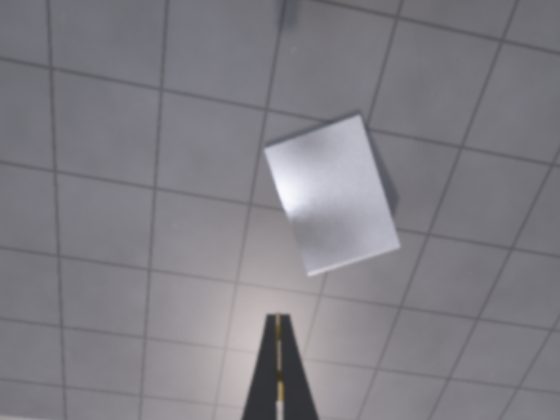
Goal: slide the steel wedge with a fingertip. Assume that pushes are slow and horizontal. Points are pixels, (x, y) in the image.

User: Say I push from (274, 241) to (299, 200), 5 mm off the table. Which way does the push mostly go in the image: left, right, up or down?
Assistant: up

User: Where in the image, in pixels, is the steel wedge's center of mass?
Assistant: (336, 210)

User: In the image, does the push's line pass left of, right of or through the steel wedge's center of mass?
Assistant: Left of it

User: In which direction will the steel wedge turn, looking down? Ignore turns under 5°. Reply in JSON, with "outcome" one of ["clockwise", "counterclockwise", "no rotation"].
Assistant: {"outcome": "clockwise"}
